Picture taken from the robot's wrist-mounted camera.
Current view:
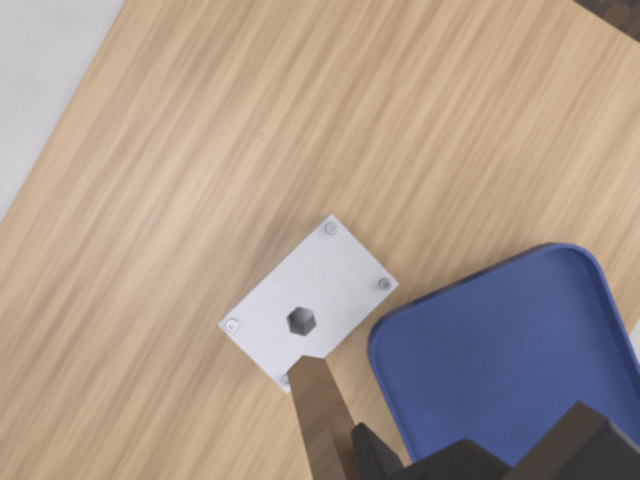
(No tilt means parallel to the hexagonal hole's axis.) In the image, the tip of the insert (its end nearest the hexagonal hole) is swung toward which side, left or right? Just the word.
left
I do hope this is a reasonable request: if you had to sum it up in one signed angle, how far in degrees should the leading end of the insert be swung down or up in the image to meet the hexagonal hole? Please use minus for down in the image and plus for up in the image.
-8°
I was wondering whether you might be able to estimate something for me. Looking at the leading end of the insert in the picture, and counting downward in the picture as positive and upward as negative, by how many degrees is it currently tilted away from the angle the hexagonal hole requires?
-8°
